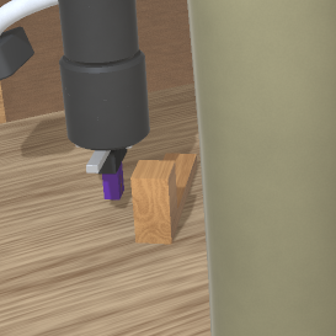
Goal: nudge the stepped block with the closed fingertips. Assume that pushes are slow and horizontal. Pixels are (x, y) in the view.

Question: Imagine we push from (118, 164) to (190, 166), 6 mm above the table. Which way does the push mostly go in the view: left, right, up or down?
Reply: right

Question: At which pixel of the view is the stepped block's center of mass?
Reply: (162, 194)

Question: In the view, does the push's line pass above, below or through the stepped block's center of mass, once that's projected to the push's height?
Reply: Above it

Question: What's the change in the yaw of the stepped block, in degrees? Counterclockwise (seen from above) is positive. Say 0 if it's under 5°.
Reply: -19
